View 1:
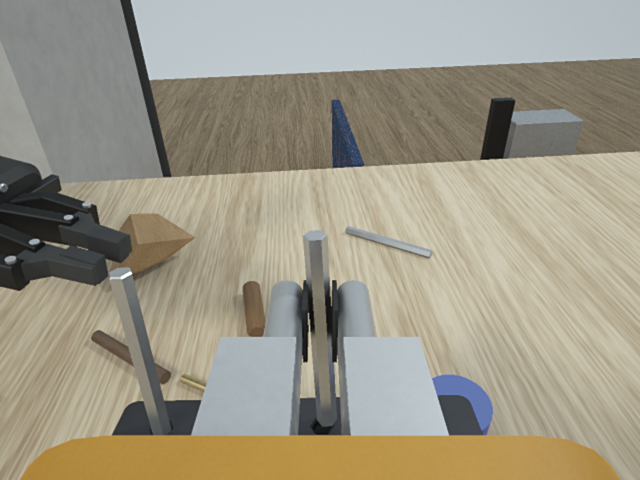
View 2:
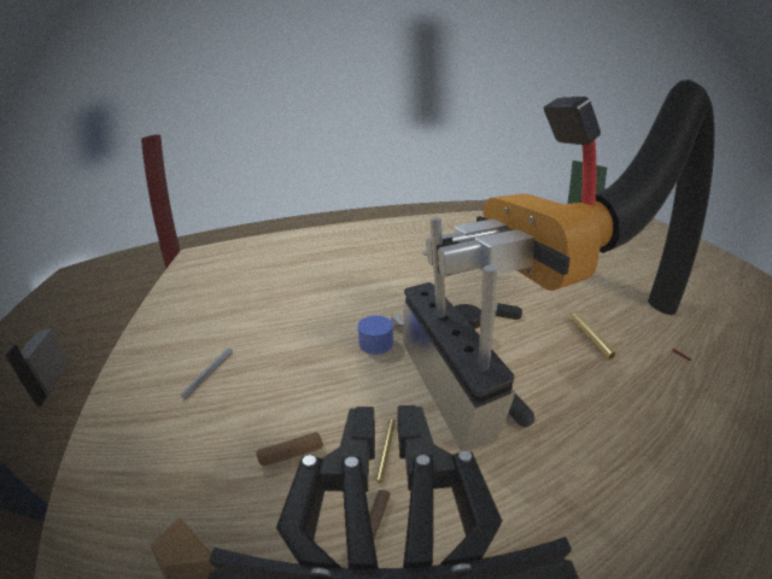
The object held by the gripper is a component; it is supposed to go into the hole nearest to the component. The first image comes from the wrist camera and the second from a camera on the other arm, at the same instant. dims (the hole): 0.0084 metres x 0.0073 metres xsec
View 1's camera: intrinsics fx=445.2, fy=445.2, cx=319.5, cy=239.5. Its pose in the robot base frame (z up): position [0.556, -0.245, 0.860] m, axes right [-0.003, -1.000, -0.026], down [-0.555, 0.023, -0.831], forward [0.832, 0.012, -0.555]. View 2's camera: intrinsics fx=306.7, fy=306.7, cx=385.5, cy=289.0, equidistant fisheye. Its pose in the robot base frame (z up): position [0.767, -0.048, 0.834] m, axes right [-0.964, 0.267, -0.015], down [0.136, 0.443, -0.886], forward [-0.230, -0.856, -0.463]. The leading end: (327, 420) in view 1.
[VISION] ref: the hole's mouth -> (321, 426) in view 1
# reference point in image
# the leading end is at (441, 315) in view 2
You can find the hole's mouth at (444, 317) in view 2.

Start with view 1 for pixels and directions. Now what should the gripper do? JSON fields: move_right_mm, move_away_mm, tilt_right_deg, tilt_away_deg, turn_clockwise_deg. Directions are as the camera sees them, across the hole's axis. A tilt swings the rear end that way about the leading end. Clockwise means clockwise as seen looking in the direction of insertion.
{"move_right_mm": -2.2, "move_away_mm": -1.7, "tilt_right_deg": 2, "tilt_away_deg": -1, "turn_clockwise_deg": 0}
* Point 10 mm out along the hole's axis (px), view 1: (321, 408)
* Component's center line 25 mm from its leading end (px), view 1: (324, 373)
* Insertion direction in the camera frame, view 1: [0.03, 0.89, 0.45]
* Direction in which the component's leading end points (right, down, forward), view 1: [0.05, 0.90, 0.44]
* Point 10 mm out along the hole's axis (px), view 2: (443, 307)
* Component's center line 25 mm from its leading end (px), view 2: (439, 290)
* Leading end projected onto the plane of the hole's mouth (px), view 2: (441, 316)
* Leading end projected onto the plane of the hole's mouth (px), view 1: (327, 422)
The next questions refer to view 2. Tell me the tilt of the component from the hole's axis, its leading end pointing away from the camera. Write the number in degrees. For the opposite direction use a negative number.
2
